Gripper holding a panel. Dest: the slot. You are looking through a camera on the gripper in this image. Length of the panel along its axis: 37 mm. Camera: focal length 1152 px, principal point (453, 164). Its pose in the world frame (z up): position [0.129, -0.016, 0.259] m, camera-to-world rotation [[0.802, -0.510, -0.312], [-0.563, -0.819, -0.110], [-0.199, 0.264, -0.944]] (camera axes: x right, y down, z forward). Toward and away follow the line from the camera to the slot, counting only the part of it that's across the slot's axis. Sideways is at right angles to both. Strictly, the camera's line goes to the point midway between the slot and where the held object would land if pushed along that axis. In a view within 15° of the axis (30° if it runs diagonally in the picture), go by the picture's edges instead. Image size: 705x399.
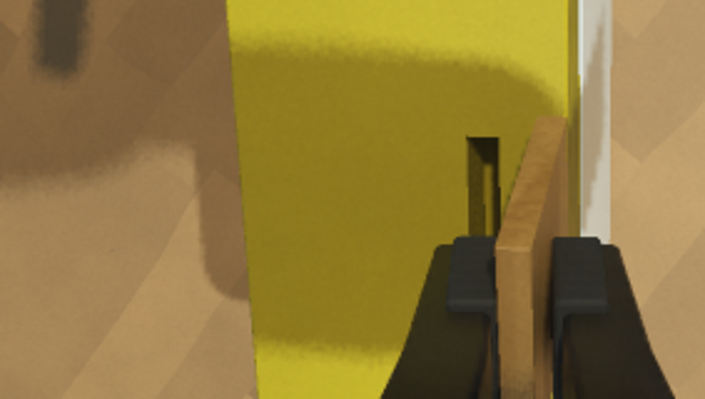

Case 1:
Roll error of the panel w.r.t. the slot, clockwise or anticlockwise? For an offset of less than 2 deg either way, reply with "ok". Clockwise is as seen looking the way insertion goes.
ok
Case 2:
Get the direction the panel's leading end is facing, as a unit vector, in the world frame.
[0.12, 0.16, -0.98]
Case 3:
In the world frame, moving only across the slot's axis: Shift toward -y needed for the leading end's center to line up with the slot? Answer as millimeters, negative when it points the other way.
-1
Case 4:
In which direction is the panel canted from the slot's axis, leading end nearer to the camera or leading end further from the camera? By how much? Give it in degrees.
11 deg nearer
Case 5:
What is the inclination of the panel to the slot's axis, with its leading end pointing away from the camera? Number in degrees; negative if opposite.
-11
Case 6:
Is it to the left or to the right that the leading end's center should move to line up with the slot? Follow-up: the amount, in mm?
8 mm left
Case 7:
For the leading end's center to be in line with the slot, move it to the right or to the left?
left
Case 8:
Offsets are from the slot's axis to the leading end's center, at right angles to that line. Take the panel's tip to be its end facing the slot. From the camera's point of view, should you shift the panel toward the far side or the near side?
The far side
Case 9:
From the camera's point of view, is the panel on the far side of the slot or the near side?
The near side
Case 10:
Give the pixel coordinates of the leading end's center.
(553, 218)
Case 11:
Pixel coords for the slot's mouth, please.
(485, 243)
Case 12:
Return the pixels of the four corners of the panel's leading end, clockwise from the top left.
(537, 115), (567, 116), (568, 313), (541, 311)
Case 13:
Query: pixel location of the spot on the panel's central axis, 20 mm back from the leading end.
(535, 290)
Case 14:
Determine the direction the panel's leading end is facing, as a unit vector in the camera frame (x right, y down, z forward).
[0.20, -0.45, 0.87]
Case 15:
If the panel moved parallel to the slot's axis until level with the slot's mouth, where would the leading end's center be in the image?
(557, 207)
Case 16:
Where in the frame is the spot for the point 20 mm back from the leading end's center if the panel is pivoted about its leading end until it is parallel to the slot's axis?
(536, 264)
